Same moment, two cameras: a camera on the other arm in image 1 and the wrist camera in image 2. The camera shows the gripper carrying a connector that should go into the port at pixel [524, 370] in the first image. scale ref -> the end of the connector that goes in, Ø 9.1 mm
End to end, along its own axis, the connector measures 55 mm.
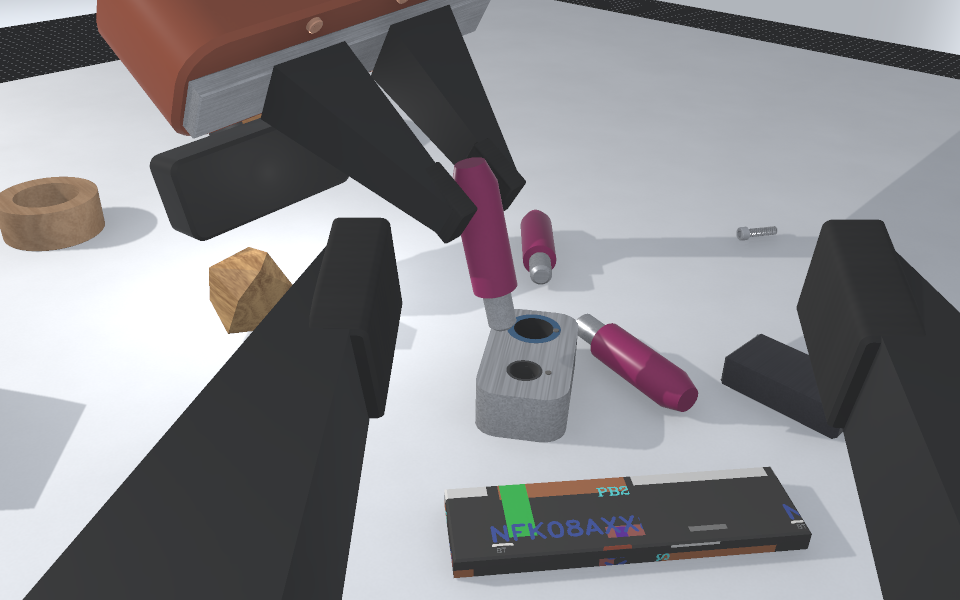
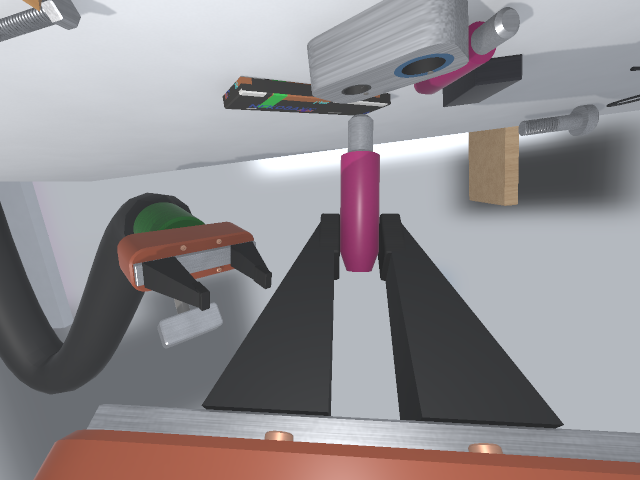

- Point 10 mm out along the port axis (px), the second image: (358, 117)
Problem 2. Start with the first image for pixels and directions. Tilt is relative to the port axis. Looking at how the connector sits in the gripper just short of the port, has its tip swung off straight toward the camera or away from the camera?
Its tip has swung 2° toward the camera.
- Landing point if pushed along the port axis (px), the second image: (357, 81)
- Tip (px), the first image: (503, 326)
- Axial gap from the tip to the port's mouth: 12 mm
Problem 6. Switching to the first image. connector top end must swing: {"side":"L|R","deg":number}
{"side":"R","deg":12}
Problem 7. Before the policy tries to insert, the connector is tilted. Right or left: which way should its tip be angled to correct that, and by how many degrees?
Left, 12 degrees
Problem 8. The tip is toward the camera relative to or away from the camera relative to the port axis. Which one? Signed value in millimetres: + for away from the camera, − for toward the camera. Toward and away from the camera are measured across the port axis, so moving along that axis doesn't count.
6
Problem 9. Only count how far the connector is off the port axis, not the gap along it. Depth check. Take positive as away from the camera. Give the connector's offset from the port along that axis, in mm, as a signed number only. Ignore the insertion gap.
+6
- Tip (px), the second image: (360, 117)
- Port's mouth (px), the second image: (356, 89)
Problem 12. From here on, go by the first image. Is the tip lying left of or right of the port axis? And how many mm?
Left, 7 mm
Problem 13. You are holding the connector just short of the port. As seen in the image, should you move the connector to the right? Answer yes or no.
Yes
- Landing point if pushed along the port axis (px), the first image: (501, 358)
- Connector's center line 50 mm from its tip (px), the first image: (473, 179)
